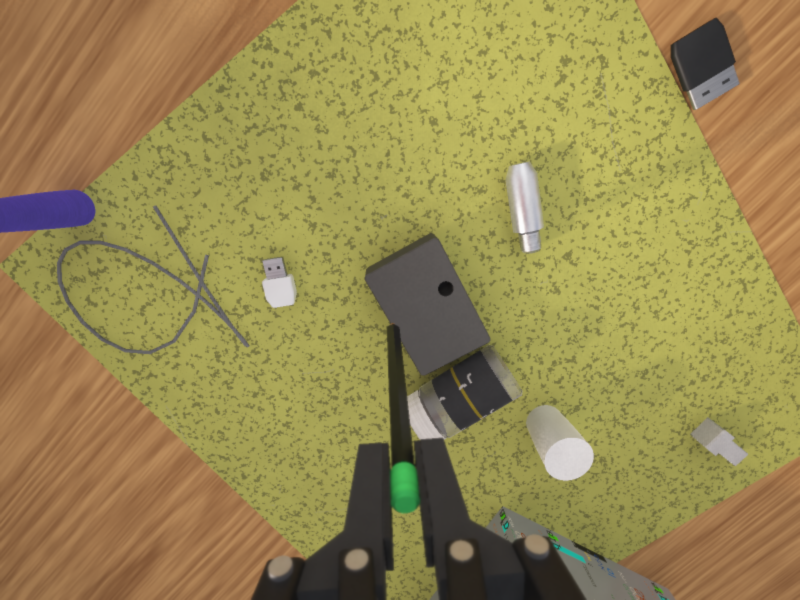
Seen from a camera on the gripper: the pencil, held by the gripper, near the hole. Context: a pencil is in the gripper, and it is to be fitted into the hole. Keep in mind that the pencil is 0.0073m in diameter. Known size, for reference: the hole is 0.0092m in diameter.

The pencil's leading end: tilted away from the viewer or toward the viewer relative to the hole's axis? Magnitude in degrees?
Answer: toward, 2.6°
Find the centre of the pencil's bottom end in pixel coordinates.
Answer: (392, 323)
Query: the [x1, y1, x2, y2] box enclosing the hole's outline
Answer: [437, 281, 453, 296]
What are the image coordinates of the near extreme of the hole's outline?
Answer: (443, 281)
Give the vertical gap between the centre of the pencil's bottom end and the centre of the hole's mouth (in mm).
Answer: 35.0 mm
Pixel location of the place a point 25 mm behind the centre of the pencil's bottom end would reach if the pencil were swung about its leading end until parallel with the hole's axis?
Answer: (393, 341)
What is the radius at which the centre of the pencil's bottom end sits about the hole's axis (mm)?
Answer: 33.3 mm
